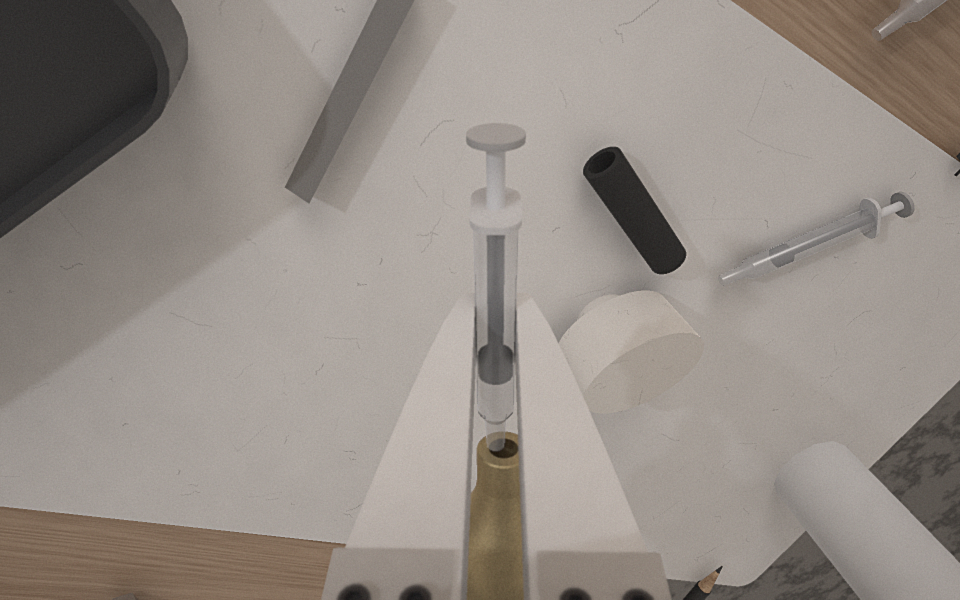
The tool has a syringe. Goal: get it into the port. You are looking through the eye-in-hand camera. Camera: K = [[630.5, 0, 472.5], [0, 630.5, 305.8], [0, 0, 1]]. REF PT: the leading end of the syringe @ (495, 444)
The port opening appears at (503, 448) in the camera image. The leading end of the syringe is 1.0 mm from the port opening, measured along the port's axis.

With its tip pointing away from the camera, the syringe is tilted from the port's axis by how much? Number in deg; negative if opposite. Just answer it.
6

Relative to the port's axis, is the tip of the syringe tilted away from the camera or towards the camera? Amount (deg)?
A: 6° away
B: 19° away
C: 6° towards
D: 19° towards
A

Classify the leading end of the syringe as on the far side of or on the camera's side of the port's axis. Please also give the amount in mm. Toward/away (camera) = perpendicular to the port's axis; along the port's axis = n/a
far side, 0.3 mm

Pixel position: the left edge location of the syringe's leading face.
(486, 444)

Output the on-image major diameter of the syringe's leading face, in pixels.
17 px

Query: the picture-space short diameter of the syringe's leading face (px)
13 px

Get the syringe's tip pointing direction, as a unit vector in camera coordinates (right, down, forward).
[0.02, 0.82, 0.58]

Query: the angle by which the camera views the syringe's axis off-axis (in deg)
42°

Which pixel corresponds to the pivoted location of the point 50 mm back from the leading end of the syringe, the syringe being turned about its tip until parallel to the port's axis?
(496, 273)

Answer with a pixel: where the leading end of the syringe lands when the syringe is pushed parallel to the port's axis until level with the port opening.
(495, 447)
